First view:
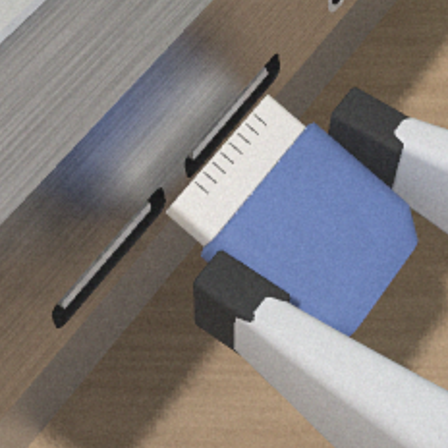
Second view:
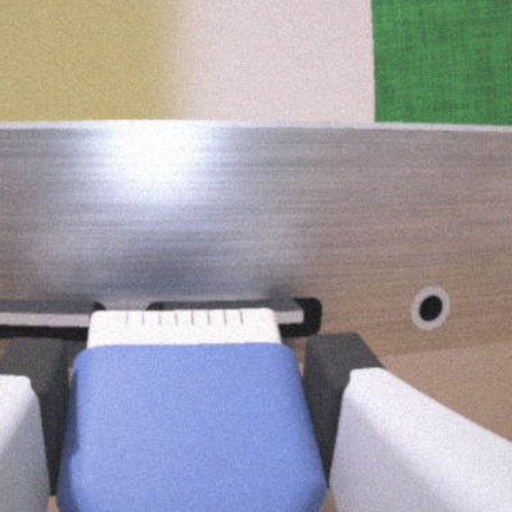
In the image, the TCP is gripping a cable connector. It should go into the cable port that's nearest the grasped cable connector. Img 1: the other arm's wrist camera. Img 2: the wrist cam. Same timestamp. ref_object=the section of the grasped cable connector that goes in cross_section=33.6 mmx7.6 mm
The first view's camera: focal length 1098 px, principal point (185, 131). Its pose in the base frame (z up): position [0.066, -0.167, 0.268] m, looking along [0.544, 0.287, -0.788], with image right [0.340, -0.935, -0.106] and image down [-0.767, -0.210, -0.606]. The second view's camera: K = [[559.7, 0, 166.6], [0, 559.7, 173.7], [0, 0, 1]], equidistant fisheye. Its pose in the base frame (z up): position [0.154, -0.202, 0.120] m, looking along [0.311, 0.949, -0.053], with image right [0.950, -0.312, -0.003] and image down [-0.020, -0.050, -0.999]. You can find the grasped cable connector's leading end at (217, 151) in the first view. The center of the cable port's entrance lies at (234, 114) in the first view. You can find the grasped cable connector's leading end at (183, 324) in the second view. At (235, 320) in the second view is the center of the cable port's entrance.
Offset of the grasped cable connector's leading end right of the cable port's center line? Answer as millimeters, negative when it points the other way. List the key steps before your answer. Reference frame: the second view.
Leading end at (183, 324), cable port at (235, 320)
Gap along the axis ≈ 3.0 mm
Pushed straight in, it lands at (182, 319)
Its miss has a component of 50.2 px left
Scale that way ≈ 5.3 px/mm
Offset = 50.2 / 5.3 = 9.5 mm
So: -9.5
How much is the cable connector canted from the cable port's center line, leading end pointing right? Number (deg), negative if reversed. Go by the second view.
8
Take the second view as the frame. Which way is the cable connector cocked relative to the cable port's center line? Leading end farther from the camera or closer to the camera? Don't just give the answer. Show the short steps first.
If it were straight, the cable connector would be seen about 19° from end-on
It's seen about 45° from end-on
Its rear end leans 45 - 19 = 26° farther from the camera, so its leading end points closer to the camera
So: Closer
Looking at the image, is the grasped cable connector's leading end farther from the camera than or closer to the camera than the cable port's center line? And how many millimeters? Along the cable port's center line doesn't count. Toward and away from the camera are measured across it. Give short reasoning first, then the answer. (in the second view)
The second view: leading end at (183, 324), cable port at (235, 320)
The first view: leading end at (217, 151), cable port at (234, 114)
Let g be the gap along the axis, d the offset away from the second view's camera, and s the offset to the right in the second view
s ≈ -9.5 mm
In the second view it looks -3.3 mm out along the axis: 0.34 g + 0.93 d + 0.12 s = -3.3
In the first view it looks 0.5 mm out along the axis: 0.92 g + 0.39 d + 0.1 s = 0.5
Solving: g = 3.0 mm, d = -3.4 mm
So: Closer, 3.4 mm
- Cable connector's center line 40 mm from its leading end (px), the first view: (365, 281)
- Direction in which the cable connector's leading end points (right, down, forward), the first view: [-0.75, -0.66, 0.03]
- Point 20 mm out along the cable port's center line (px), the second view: (253, 359)
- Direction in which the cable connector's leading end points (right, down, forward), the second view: [-0.02, -0.50, 0.87]
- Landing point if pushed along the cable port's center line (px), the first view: (205, 145)
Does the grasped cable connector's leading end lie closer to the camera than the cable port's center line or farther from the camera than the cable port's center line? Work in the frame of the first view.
Closer
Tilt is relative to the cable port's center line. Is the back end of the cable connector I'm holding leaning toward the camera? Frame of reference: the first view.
No.
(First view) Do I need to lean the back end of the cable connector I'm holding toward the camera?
Yes.
